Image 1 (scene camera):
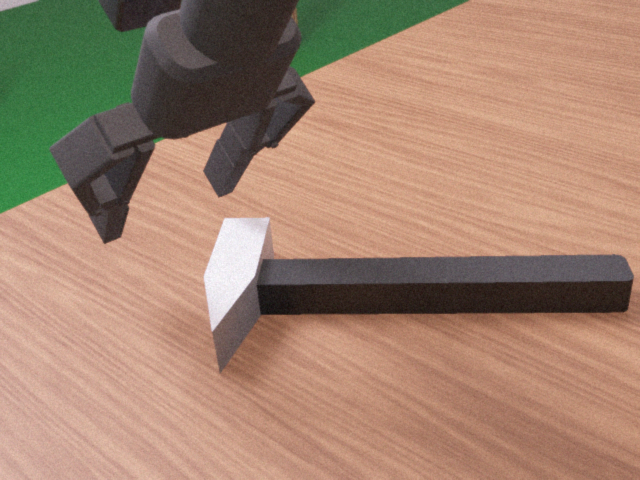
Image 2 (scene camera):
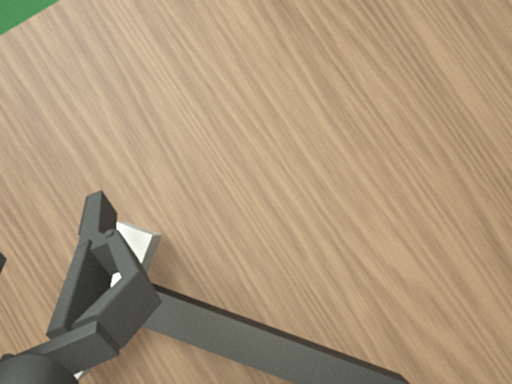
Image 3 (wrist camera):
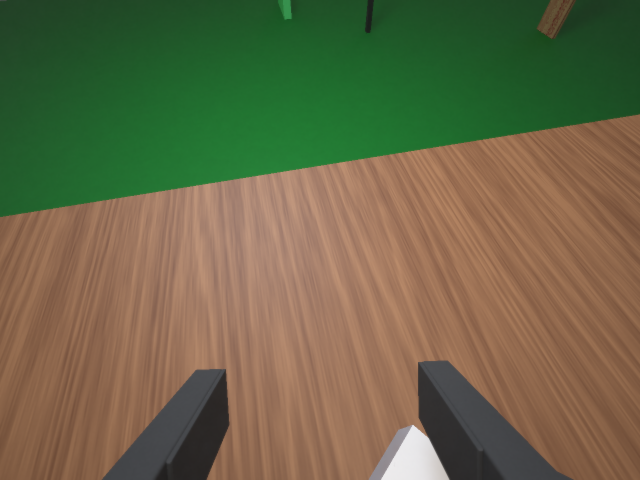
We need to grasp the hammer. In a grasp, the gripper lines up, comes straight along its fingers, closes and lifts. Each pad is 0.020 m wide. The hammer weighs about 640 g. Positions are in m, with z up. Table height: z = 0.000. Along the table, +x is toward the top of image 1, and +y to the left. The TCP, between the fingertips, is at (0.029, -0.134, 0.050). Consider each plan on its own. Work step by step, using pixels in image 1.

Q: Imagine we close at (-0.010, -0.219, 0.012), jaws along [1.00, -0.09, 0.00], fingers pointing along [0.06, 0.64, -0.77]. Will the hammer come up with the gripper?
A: Open fingertips: (301, 318) and (313, 252)
Their height above the table: 0.012 m
Way in: clear.
The fingers overlap it by 0.020 m from their tips.
Width at the pads: 0.025 m
Once gripped, the pads press on it head-on.
Weight: about 640 g
Center of mass: (259, 278)
The pads can hold that.
Answer: Yes

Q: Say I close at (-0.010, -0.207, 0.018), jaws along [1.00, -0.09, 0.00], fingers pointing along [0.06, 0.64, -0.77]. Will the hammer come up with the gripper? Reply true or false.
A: Open fingertips: (278, 312) and (293, 246)
Their height above the table: 0.018 m
Way in: clear.
The fingers overlap it by 0.014 m from their tips.
Width at the pads: 0.025 m
Once gripped, the pads press on it head-on.
Weight: about 640 g
Center of mass: (259, 278)
The pads can hold that.
Answer: true

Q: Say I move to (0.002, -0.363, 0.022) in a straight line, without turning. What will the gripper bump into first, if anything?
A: Path of the gripper's tip: (163, 203) to (552, 244)
Height above the table: 0.050 m to 0.022 m
After 0.180 m, a finger hits the hammer at (428, 272).
Answer: The hammer
